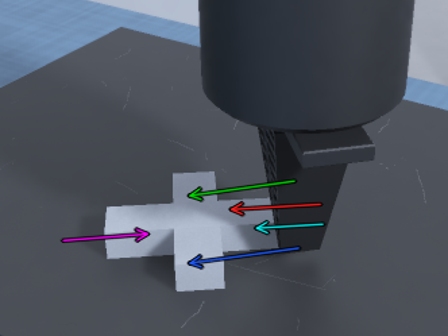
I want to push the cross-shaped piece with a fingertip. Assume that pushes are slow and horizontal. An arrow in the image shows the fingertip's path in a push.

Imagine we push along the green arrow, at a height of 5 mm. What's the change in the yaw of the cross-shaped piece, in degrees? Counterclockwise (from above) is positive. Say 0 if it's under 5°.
26
